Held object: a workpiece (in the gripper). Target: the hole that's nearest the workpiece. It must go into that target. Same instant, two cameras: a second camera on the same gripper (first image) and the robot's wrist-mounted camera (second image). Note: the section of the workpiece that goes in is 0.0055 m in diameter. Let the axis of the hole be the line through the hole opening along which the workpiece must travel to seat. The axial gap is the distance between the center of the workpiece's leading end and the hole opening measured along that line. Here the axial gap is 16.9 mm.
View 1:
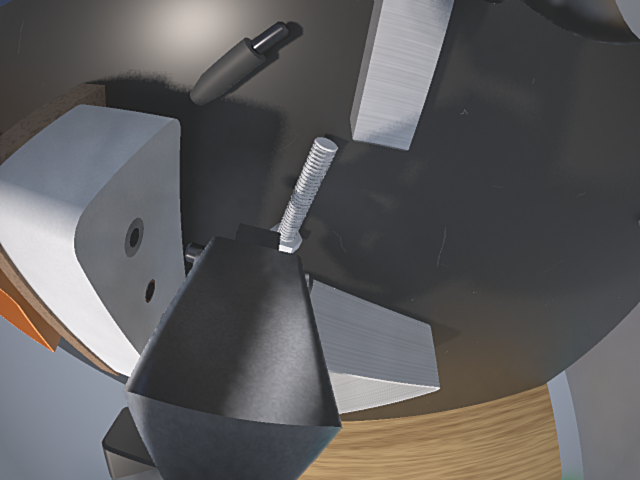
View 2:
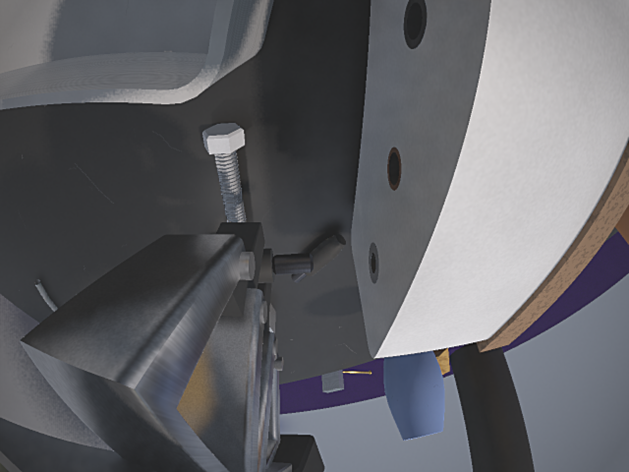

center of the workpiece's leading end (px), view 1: (187, 250)
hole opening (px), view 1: (134, 237)
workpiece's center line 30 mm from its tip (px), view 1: (290, 283)
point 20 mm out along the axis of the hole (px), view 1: (196, 256)
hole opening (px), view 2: (373, 263)
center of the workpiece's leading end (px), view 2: (312, 262)
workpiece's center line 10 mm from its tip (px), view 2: (276, 265)
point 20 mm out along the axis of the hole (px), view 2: (301, 265)
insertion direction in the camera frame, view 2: [1.00, -0.03, 0.03]
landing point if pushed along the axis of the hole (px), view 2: (372, 260)
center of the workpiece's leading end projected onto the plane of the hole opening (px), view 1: (136, 235)

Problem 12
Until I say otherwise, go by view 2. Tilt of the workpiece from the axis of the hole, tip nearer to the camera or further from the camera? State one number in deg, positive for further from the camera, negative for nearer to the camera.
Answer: 3

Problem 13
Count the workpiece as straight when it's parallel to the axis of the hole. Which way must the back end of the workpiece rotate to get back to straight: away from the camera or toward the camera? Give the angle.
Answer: Away from the camera, 3°

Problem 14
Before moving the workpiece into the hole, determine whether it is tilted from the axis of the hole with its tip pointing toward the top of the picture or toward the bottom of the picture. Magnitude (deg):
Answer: up, 3 degrees

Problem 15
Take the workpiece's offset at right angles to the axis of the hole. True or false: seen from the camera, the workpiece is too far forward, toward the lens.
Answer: False

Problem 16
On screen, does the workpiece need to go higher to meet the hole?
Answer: No

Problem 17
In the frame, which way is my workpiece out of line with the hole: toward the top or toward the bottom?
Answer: top

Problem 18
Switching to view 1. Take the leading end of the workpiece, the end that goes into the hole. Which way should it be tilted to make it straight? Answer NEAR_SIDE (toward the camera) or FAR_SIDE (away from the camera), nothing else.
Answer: NEAR_SIDE
